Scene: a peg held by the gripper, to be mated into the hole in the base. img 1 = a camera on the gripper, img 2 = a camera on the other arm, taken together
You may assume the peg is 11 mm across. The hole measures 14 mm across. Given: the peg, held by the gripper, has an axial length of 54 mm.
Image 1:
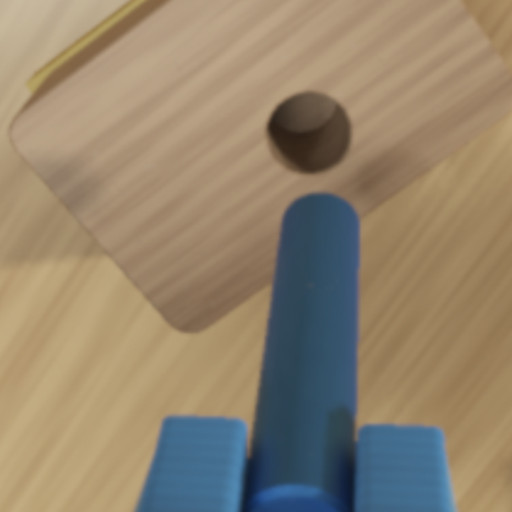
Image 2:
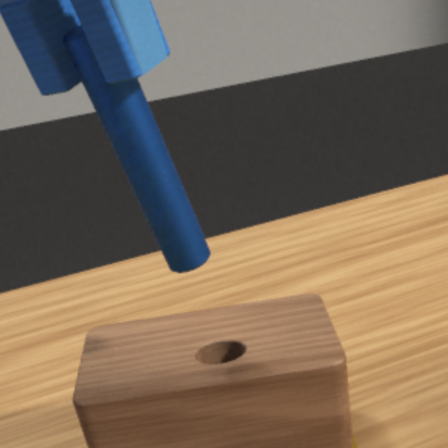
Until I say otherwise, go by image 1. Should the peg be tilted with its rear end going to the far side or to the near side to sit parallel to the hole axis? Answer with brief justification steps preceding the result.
Tip at (320, 223)
30 mm back along its center line: (309, 366)
If it were straight, that would be at (339, 321)
The difference has a component of 41.5 px to the far side
At about 7.98 px/mm, that's 41.5 / 7.98 = 5.2 mm
Its rear end leans asin(5.2 / 30) = 10° that way, so its tip points to the near side
=> near side
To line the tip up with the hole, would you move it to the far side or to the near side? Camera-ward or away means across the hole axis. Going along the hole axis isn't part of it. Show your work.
Image 1: tip at (320, 223), hole at (308, 134)
Image 2: tip at (190, 262), hole at (220, 351)
Let g be the gap along the axis, d the offset away from image 1's camera, and s the offset to the right in image 1
s ≈ -0.8 mm
In image 1 it looks 12.5 mm out along the axis: 0.29 g + 0.96 d + 0.01 s = 12.5
In image 2 it looks 22.7 mm out along the axis: 0.9 g - 0.39 d - 0.2 s = 22.7
Solving: g = 27.1 mm, d = 4.8 mm
=> near side
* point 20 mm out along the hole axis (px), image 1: (316, 173)
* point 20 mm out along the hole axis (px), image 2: (207, 281)
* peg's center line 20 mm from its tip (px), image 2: (156, 185)
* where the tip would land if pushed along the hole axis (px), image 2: (210, 359)
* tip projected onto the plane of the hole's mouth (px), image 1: (309, 163)
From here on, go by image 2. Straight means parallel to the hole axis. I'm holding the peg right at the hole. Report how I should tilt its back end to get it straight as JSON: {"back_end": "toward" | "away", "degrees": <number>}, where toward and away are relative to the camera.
{"back_end": "away", "degrees": 5}
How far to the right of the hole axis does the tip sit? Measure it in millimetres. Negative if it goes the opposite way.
-3.0
